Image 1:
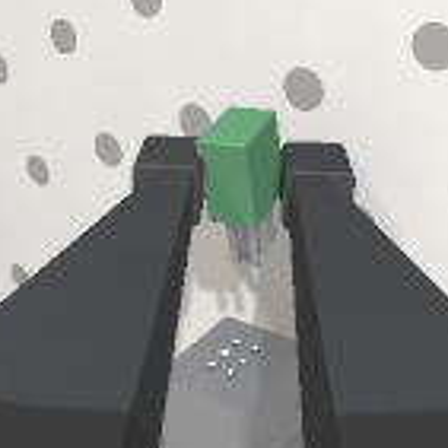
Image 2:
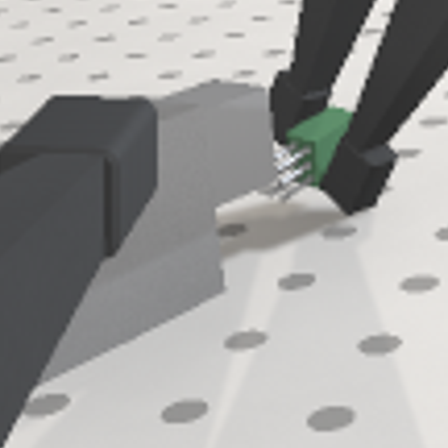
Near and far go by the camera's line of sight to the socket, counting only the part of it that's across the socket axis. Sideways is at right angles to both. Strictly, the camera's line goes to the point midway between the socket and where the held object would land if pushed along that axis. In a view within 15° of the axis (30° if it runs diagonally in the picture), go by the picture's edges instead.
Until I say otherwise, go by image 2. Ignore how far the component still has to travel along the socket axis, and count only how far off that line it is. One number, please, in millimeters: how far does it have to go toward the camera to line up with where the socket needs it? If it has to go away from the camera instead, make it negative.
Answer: +11 mm

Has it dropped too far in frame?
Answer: Yes

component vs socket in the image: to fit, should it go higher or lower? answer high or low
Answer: high

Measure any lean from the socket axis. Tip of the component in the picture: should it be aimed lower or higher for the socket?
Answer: higher

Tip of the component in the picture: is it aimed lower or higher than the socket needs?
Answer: lower
